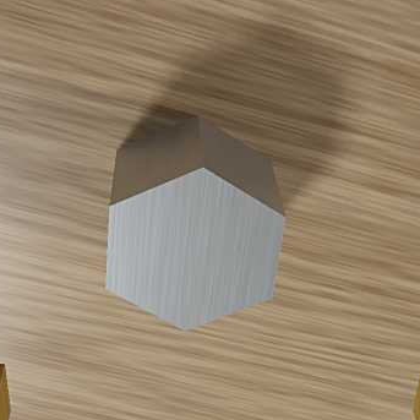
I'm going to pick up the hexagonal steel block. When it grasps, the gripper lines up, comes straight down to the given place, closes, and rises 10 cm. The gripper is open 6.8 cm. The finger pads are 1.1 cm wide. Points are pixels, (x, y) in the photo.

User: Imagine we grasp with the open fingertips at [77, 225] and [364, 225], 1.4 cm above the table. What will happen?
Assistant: It's held firmly, and lifts cleanly.
